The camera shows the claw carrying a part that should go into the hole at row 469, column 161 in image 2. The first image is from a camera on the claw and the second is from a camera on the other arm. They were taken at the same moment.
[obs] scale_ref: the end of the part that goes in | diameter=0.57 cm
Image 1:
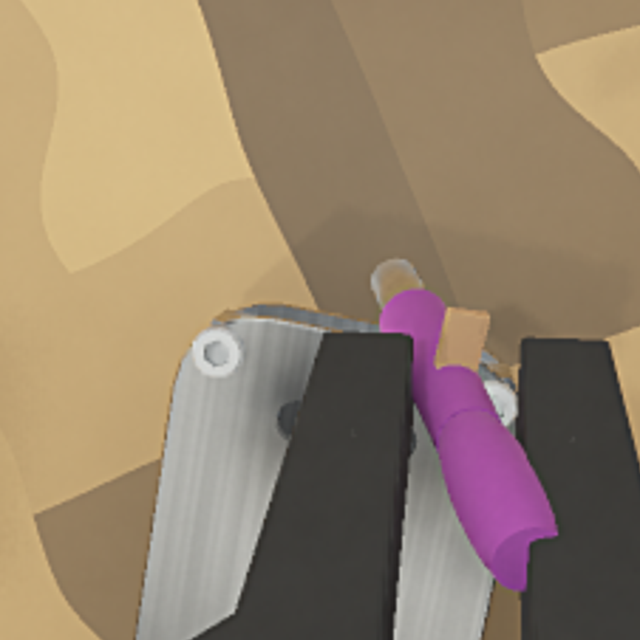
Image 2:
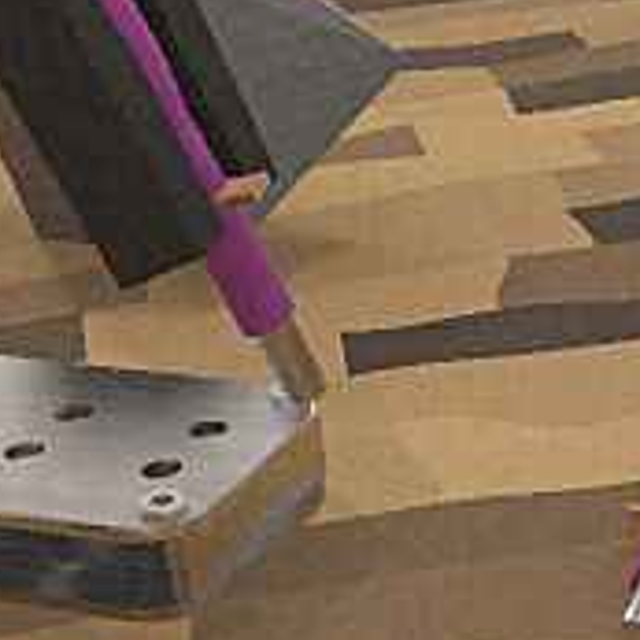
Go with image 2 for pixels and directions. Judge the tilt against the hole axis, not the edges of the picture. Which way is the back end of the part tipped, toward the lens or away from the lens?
Toward the lens
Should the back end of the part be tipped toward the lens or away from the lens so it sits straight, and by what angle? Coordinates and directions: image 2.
Away from the lens, 8°
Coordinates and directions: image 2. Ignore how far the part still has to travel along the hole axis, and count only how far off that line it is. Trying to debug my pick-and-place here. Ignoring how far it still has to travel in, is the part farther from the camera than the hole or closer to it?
Closer
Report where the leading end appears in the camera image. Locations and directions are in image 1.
(394, 279)
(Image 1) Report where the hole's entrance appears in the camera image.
(395, 441)
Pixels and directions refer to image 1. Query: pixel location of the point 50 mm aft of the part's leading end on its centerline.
(499, 498)
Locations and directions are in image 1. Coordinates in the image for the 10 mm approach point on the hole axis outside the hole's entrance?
(390, 460)
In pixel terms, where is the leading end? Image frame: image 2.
(308, 392)
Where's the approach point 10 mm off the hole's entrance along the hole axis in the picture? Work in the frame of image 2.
(149, 402)
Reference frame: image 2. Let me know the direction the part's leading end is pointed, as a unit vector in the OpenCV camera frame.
[0.40, 0.64, 0.66]
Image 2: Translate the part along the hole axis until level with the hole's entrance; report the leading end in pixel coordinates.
(319, 476)
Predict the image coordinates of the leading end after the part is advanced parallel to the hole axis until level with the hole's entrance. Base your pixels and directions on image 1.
(400, 268)
